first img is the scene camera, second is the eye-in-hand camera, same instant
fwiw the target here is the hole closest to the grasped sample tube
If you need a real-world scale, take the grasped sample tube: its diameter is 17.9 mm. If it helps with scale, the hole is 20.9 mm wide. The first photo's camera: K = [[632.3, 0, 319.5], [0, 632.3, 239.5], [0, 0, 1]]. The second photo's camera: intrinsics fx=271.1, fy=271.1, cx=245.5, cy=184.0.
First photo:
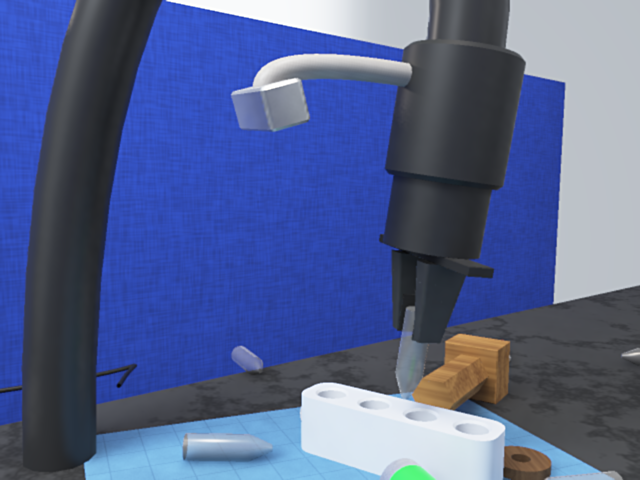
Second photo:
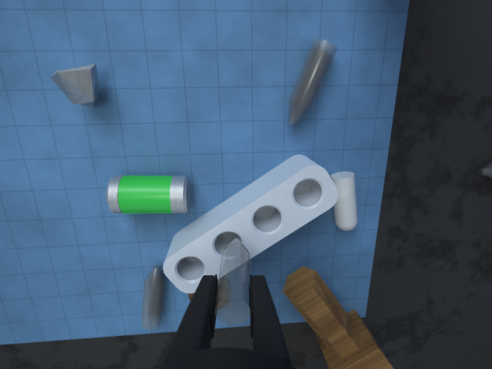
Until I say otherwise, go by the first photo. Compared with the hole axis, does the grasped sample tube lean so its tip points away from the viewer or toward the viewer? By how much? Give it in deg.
Away, 1 degree
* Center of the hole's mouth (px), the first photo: [421, 414]
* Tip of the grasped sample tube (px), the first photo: [405, 398]
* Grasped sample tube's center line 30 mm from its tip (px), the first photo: [412, 354]
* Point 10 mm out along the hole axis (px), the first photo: [421, 400]
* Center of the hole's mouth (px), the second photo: [228, 245]
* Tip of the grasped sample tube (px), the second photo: [236, 241]
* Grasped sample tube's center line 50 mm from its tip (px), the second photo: [233, 296]
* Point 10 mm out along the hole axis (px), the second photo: [228, 252]
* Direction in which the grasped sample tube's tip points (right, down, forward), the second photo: [0.00, -0.40, 0.92]
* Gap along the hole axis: 10.5 mm
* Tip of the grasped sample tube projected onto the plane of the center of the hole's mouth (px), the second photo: [235, 234]
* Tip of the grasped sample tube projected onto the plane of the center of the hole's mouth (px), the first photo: [404, 413]
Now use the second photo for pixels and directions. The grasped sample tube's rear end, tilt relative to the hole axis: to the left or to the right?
Left
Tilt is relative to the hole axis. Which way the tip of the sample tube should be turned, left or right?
It should be turned to the left.
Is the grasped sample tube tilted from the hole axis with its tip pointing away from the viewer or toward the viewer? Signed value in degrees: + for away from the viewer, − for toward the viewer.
-6
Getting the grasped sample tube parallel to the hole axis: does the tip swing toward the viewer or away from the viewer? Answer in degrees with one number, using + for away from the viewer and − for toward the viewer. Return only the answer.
+6
